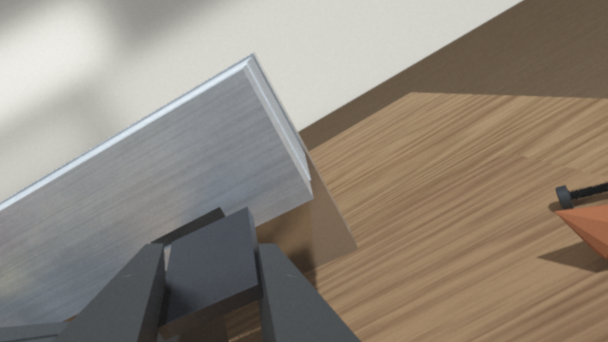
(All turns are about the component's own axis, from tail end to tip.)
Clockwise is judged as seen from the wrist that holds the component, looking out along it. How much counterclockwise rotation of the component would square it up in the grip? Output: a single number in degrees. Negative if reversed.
-28

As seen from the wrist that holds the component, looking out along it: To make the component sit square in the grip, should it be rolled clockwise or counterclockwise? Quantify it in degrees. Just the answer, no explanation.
Clockwise, 28°

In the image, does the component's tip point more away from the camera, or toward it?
Away
